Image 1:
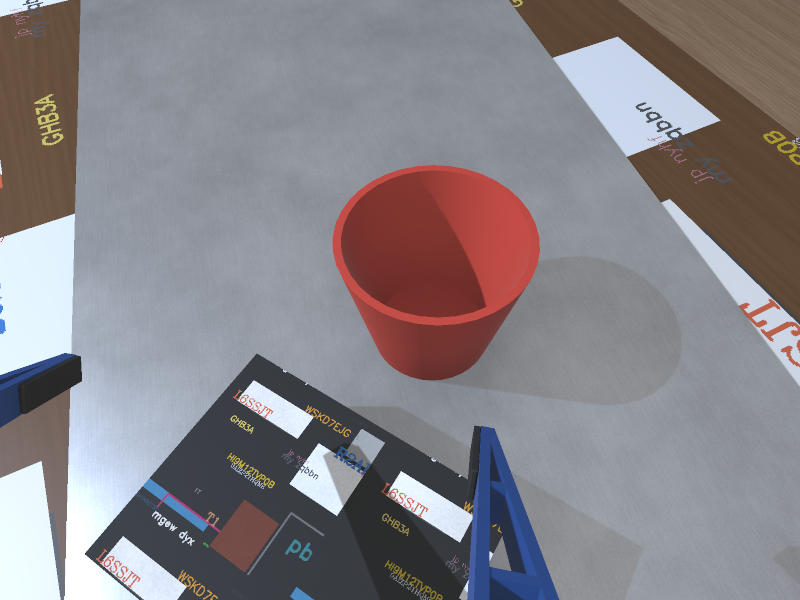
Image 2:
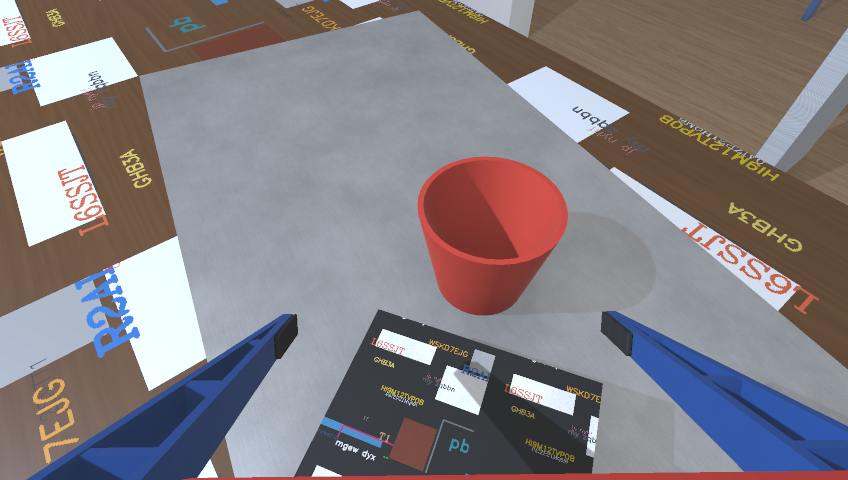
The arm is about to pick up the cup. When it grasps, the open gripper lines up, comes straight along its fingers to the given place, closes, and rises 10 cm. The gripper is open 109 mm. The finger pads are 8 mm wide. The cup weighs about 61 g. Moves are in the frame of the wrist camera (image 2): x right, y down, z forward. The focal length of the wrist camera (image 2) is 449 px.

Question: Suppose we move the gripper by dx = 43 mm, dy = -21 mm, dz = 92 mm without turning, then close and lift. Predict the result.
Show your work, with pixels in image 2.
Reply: Open fingertips: (420, 255) and (612, 254)
Their height above the table: 57 mm
Way in: clear.
The fingers overlap it by 23 mm from their tips.
They meet a corner or a slope.
That's too steep for friction to hold.
Answer: It slips out as the fingers close.

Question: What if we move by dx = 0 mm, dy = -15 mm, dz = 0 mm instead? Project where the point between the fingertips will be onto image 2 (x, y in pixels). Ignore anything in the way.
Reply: (449, 281)

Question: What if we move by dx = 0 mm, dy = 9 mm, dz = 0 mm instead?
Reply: (449, 347)
